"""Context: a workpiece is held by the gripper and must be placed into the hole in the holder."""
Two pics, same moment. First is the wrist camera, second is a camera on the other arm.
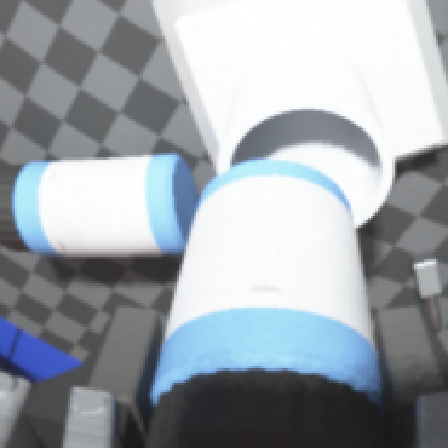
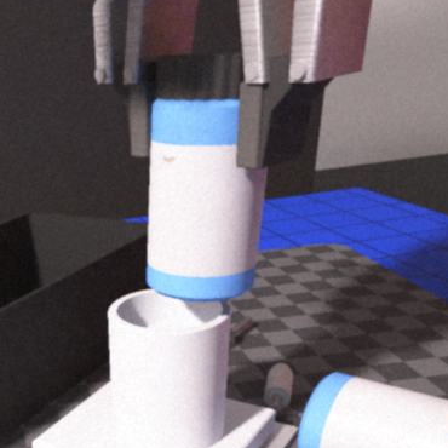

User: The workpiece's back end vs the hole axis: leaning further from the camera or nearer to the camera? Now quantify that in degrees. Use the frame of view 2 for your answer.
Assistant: further, 1°
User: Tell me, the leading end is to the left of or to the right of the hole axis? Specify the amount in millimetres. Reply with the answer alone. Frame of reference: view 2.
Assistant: right, 11.3 mm
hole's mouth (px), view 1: (306, 175)
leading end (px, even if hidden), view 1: (275, 217)
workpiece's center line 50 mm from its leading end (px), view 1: (269, 364)
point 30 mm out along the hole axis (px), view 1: (310, 241)
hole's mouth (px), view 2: (168, 308)
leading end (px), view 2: (199, 285)
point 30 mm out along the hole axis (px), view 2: (169, 231)
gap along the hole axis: 9.0 mm
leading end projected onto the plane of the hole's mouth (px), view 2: (198, 308)
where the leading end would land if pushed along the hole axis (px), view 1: (275, 198)
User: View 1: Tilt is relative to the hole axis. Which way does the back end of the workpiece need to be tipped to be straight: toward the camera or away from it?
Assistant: The back end needs to be tipped toward the camera.
